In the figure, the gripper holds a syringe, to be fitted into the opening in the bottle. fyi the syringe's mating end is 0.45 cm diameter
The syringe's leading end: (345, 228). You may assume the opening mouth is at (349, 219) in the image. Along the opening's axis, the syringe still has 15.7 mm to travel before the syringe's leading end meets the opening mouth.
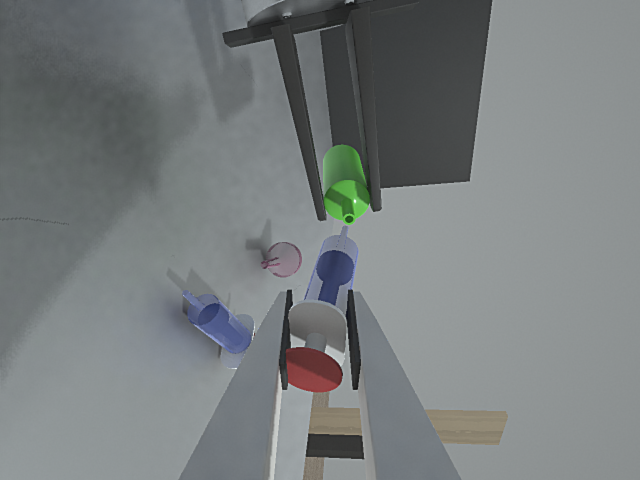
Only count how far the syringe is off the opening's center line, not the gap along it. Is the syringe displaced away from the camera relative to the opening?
No

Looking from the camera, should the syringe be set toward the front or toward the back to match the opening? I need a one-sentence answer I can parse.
It should be set toward the back.

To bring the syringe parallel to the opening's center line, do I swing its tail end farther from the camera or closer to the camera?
Farther

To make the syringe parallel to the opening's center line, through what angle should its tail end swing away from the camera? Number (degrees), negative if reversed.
2

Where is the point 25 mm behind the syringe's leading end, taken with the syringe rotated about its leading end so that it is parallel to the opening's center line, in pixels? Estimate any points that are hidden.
(348, 253)

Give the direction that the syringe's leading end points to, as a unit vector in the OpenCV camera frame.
[0.20, -0.56, 0.80]

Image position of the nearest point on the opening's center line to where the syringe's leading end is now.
(351, 232)

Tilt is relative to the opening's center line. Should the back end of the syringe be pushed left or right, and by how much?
Right, 11°

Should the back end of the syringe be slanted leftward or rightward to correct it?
It should be slanted rightward.

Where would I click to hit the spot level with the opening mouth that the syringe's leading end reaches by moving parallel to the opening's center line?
(343, 214)

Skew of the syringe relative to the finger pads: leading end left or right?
Right
